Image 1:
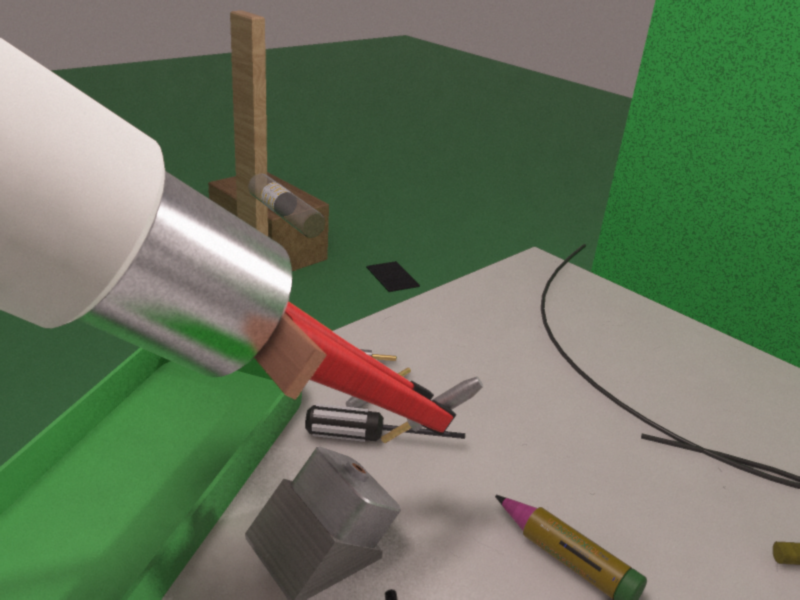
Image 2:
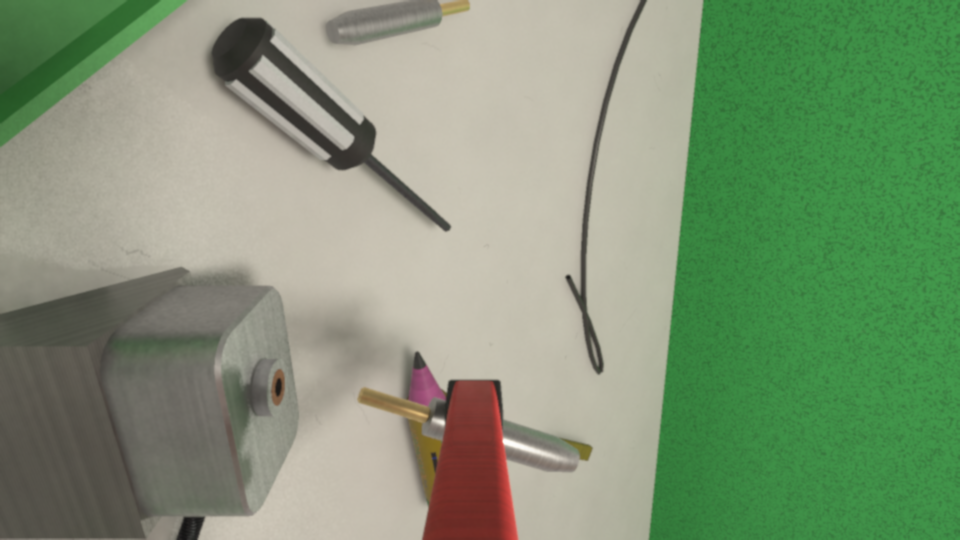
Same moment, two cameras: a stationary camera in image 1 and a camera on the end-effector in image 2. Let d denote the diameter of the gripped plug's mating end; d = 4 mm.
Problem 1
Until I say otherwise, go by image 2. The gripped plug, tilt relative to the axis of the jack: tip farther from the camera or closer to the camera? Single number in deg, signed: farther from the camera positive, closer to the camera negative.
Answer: -18

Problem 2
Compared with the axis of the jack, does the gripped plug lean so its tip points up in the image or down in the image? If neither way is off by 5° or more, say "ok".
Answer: Up

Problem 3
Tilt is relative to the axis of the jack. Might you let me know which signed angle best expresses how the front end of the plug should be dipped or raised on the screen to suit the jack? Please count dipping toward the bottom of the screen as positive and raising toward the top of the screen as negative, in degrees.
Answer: +17°
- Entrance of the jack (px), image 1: x=359, y=468
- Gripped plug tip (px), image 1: x=382, y=440
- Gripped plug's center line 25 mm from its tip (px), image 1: x=423, y=416
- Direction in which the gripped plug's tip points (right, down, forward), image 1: [-0.81, 0.53, 0.23]
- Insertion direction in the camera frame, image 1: [-0.57, 0.82, 0.02]
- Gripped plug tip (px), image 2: x=359, y=394
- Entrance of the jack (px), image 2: x=278, y=387
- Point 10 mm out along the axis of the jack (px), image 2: x=320, y=387
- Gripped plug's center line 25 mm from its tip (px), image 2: x=454, y=423
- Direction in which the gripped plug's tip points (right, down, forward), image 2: [-0.91, -0.35, -0.23]
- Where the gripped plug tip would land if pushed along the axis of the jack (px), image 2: x=279, y=394
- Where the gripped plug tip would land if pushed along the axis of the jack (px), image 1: x=361, y=470
